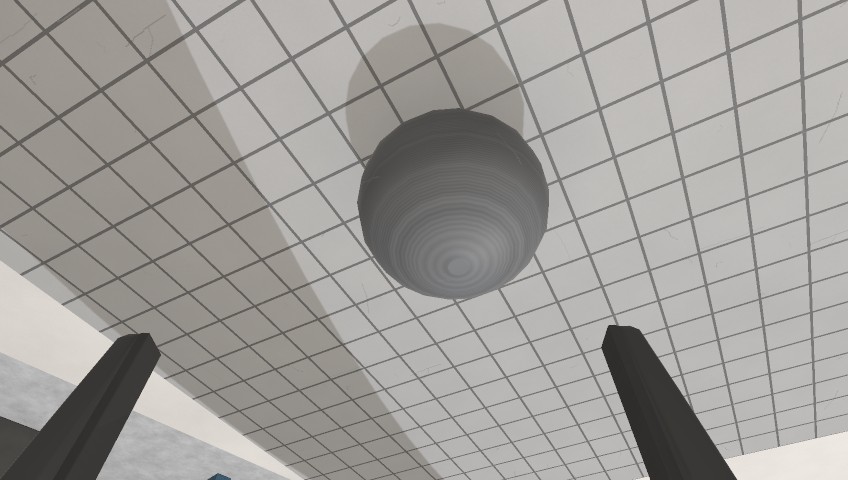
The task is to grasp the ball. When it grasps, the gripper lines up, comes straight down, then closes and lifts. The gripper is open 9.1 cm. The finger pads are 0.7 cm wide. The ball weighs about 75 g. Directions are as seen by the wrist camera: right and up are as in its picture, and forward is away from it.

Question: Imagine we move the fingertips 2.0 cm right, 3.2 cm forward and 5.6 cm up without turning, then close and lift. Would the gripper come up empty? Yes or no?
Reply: Yes

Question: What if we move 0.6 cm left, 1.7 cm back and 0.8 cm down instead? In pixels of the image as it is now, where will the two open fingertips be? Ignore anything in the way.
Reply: [67, 412] and [608, 403]

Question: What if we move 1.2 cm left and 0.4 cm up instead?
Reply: [96, 321] and [543, 314]

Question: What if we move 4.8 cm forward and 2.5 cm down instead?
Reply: [243, 391] and [545, 386]

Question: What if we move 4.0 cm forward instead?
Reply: [233, 313] and [551, 307]
